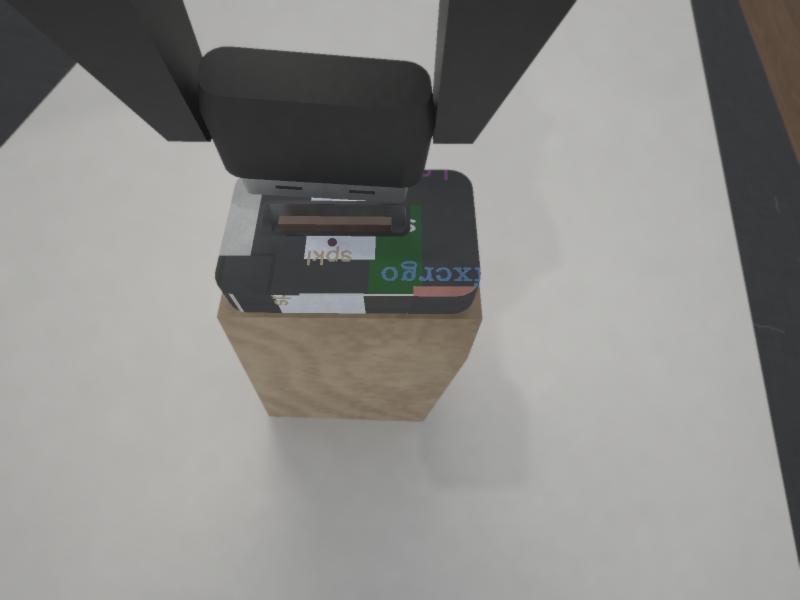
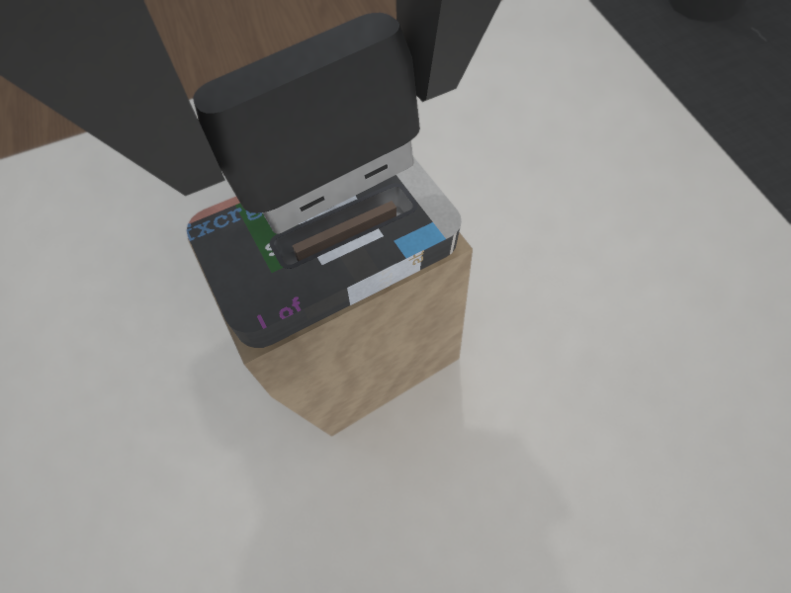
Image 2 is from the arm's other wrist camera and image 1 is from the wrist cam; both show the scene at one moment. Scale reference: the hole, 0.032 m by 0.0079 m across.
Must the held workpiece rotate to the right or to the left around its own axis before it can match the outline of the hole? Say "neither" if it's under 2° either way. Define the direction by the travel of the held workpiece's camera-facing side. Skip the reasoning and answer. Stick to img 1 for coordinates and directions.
neither
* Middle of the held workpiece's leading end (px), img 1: (327, 183)
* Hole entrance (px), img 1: (334, 218)
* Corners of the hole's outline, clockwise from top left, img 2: (272, 240), (398, 184), (415, 207), (286, 266)
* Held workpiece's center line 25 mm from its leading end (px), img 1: (318, 87)

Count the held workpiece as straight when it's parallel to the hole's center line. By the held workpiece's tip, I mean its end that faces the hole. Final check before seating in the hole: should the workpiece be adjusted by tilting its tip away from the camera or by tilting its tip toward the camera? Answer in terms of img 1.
It should be adjusted by tilting its tip 9° toward the camera.

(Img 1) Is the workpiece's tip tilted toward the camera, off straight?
No.
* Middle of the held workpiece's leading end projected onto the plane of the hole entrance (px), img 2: (345, 223)
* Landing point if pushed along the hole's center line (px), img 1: (334, 218)
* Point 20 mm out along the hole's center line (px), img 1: (321, 149)
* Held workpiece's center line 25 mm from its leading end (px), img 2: (302, 70)

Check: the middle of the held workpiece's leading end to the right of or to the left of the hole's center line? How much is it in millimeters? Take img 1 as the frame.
0.0 mm

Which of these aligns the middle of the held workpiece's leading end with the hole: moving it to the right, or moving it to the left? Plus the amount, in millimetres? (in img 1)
0.0 mm
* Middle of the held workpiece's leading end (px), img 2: (340, 189)

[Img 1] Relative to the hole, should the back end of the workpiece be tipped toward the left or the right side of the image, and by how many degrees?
Toward the left side, 3 degrees

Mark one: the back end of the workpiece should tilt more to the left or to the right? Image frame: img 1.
left
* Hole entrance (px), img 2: (345, 223)
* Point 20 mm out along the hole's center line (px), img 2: (335, 156)
